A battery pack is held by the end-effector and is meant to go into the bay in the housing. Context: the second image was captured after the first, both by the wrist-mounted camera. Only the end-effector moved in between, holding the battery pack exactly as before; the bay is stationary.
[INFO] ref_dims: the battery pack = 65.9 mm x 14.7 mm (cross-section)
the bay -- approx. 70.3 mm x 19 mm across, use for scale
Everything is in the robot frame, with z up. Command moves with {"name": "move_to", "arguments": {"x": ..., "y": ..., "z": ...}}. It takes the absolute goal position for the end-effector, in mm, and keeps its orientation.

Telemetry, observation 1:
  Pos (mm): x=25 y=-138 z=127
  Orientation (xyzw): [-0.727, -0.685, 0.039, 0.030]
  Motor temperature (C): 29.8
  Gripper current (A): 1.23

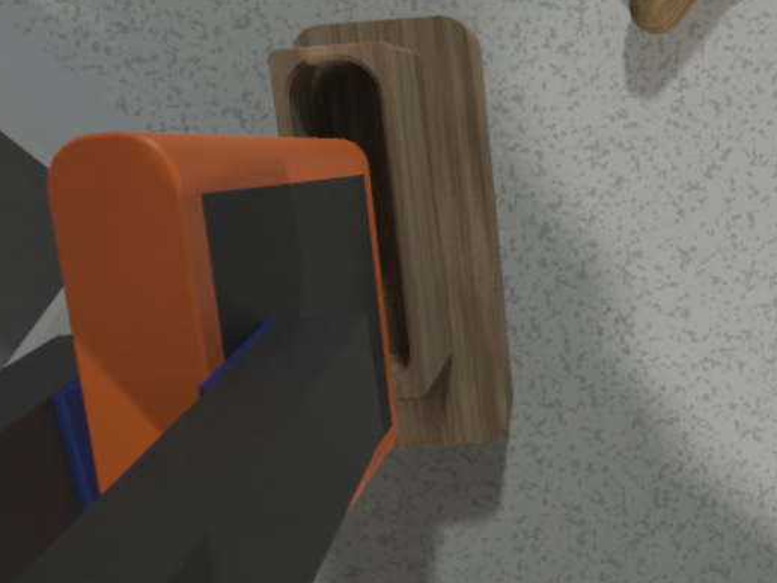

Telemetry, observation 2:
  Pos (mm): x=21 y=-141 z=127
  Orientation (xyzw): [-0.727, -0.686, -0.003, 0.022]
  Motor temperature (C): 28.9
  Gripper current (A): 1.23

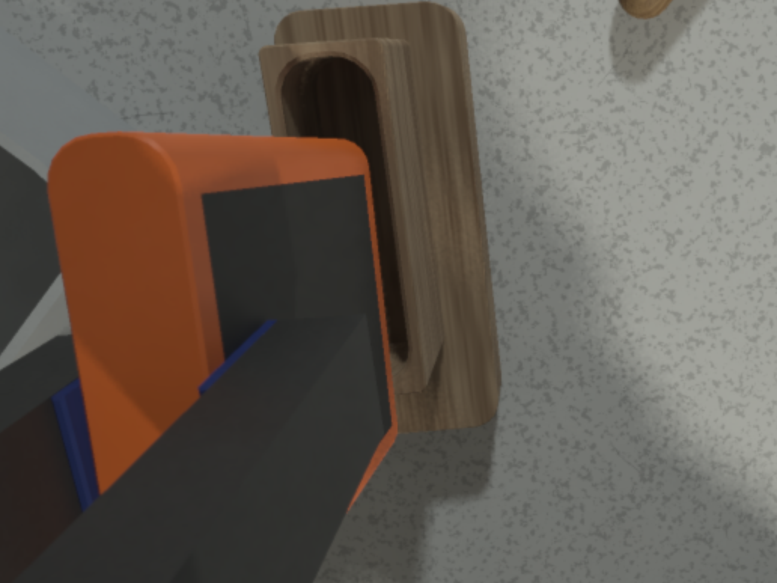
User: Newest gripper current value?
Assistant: 1.23 A
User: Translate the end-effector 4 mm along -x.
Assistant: {"name": "move_to", "arguments": {"x": 17, "y": -141, "z": 127}}
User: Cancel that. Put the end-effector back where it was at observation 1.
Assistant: {"name": "move_to", "arguments": {"x": 25, "y": -138, "z": 127}}
